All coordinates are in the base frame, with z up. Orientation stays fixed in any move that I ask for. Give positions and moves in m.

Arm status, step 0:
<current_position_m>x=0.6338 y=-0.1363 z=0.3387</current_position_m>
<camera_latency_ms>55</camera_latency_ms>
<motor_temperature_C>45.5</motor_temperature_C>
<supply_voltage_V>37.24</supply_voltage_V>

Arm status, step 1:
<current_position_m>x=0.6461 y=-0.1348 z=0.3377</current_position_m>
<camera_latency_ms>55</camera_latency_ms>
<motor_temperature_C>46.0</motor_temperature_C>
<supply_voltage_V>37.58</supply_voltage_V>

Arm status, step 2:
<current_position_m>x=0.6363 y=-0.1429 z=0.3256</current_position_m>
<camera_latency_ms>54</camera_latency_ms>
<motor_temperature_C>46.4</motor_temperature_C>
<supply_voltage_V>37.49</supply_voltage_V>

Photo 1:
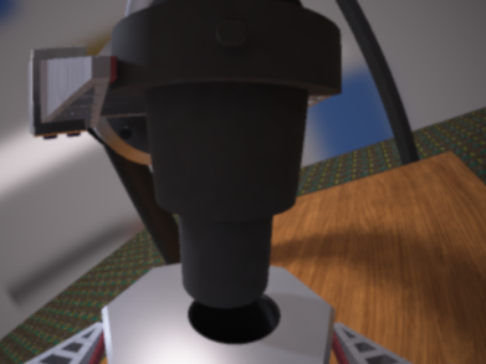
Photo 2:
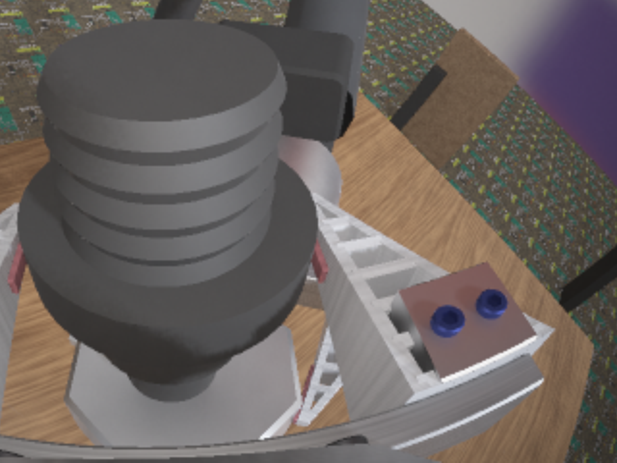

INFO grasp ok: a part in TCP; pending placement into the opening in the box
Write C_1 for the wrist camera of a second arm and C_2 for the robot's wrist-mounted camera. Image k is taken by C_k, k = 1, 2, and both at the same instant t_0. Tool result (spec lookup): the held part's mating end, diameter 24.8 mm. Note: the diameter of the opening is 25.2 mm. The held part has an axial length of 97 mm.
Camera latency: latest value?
54 ms
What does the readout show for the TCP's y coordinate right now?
-0.1429
